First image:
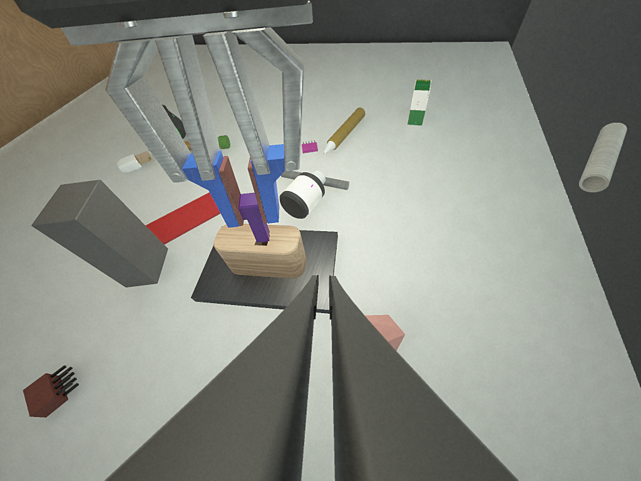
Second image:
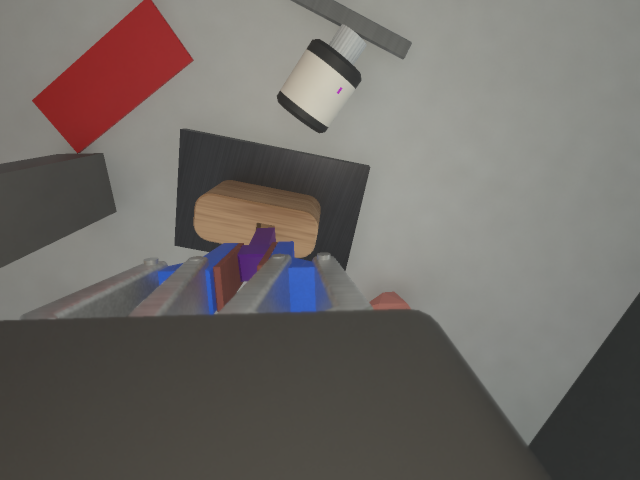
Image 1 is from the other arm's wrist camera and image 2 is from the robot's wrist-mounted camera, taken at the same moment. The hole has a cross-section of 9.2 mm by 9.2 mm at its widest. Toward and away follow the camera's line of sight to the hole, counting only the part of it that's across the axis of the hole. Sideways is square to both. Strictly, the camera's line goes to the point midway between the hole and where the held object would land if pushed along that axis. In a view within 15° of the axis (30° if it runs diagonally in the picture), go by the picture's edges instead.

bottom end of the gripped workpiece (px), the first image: (263, 236)
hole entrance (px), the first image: (262, 240)
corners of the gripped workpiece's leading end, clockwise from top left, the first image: (257, 232), (269, 231), (269, 241), (256, 242)
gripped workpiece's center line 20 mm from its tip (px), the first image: (256, 218)
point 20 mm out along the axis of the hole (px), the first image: (254, 222)
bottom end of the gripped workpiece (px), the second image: (266, 236)
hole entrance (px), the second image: (264, 232)
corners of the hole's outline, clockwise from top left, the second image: (256, 222), (274, 226), (271, 242), (254, 239)
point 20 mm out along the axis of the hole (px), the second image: (256, 247)
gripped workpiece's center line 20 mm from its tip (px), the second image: (260, 251)
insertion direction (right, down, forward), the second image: [0.03, -0.35, 0.94]
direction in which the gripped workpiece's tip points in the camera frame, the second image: [-0.01, -0.36, 0.93]
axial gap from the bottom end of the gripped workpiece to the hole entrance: 3.9 mm
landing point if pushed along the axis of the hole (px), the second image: (268, 233)
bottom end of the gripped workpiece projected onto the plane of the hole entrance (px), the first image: (264, 240)

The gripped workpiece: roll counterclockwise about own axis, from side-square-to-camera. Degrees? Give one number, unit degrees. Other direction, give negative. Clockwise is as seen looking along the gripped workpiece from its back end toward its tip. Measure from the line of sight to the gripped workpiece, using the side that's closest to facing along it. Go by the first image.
-18

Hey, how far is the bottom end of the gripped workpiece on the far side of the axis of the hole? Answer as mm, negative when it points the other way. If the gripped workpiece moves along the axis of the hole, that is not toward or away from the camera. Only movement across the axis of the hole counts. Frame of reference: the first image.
-1.0

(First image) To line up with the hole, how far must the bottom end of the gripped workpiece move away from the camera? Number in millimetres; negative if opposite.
1.0

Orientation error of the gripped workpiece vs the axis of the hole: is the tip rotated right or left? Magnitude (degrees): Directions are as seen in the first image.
2° left

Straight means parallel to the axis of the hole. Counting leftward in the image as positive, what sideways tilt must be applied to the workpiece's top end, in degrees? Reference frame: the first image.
2°

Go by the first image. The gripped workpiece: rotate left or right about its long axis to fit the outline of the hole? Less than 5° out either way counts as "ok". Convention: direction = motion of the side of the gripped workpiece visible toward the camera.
left

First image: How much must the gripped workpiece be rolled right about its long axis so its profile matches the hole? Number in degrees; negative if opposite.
-13

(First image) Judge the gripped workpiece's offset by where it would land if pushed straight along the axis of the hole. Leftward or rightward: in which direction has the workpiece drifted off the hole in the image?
Rightward

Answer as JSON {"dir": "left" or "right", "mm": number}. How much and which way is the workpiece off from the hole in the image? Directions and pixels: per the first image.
{"dir": "right", "mm": 1.7}
